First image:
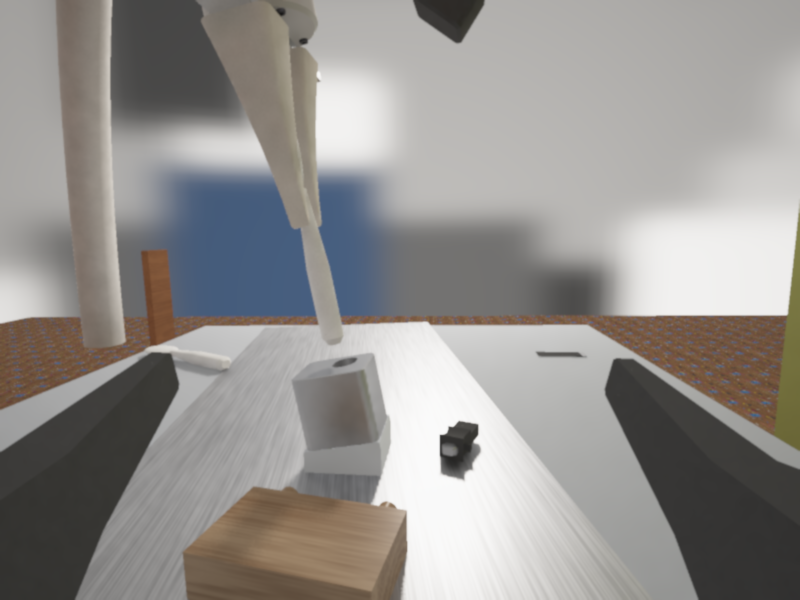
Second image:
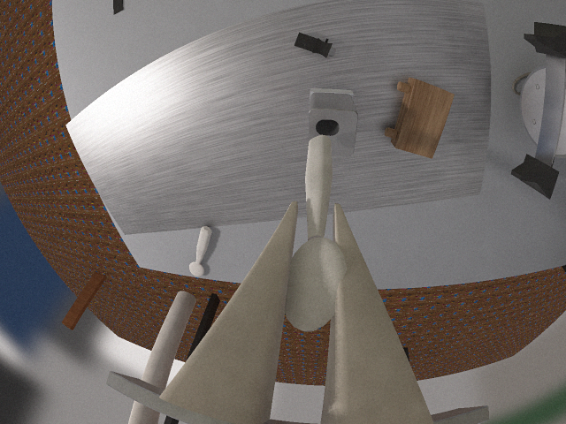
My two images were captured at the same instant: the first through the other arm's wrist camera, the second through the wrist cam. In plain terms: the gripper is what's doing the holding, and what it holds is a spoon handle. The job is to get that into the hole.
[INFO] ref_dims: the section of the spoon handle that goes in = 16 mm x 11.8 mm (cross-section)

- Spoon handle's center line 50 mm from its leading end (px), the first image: (315, 255)
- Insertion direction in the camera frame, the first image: [0.19, 0.97, 0.12]
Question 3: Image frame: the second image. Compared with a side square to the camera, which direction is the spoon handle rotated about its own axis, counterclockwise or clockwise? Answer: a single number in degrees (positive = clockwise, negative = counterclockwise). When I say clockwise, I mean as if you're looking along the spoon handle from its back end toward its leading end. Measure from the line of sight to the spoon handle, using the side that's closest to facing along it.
-27
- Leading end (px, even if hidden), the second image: (319, 140)
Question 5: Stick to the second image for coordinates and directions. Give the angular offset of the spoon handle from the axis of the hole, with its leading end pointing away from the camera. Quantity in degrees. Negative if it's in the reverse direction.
0
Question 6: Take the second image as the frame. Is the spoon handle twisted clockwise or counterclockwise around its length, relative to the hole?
Counterclockwise
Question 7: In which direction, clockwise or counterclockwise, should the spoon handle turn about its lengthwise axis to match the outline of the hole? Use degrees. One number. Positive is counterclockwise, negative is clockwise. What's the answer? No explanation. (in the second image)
-28
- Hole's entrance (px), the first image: (344, 362)
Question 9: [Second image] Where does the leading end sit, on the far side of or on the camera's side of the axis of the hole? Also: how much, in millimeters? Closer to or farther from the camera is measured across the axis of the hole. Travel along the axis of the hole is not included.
Far side, 5.1 mm
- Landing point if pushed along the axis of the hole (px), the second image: (320, 133)
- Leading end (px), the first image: (334, 343)
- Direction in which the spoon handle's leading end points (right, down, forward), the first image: [0.19, 0.97, 0.12]
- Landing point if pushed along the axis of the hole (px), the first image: (338, 361)
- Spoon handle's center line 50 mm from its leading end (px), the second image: (318, 185)
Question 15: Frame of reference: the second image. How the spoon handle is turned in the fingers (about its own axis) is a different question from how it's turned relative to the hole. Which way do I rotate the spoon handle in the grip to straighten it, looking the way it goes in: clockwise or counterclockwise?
clockwise
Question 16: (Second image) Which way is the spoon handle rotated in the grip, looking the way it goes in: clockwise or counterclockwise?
counterclockwise
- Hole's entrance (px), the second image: (327, 127)
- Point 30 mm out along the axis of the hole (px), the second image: (328, 148)
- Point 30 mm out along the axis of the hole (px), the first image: (333, 309)
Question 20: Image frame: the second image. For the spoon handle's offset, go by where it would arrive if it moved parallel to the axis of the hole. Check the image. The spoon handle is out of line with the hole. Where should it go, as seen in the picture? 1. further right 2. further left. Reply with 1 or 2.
1
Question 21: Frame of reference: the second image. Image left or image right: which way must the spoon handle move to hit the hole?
Image right
